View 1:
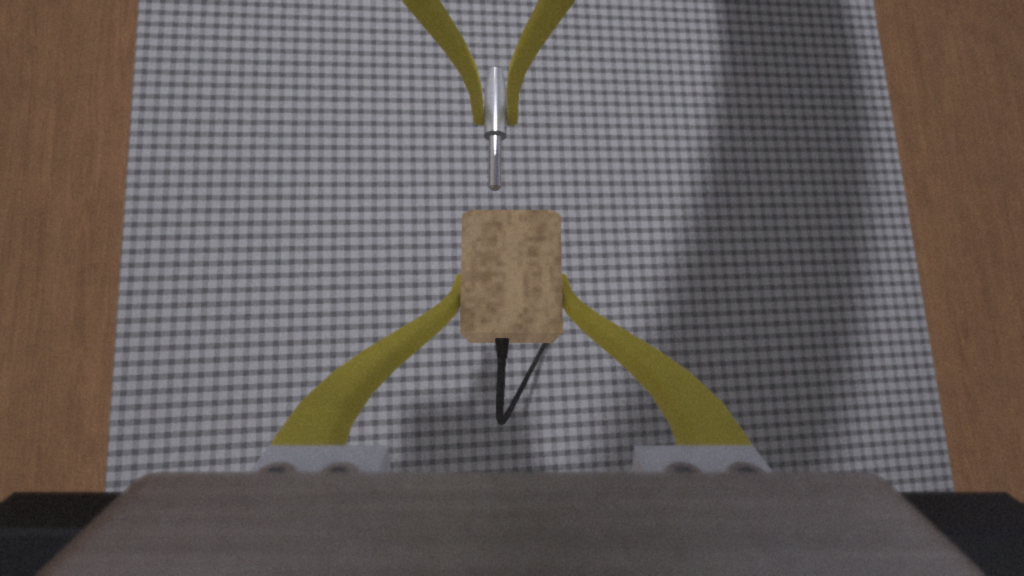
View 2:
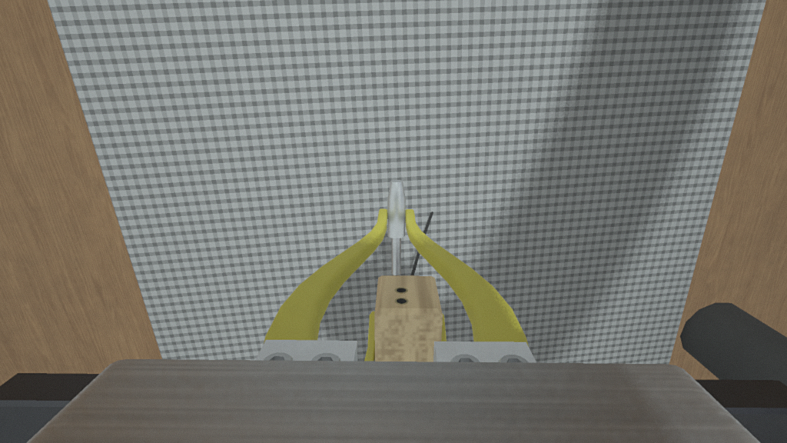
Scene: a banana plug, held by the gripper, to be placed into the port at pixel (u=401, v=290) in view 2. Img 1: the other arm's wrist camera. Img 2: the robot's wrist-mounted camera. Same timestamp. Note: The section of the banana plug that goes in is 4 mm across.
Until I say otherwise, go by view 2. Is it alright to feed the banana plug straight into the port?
No. Shift the banana plug 2 mm right and 5 mm farther from the camera. Then push it straight in.
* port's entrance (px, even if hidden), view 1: x=502, y=226
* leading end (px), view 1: x=494, y=189
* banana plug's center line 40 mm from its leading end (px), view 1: x=495, y=74
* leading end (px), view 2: x=396, y=274
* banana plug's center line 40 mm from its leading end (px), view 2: x=396, y=183
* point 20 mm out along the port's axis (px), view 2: x=401, y=249
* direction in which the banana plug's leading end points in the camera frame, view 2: [0.00, 0.95, 0.32]
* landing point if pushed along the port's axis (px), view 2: x=395, y=296
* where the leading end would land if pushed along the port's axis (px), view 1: x=494, y=221
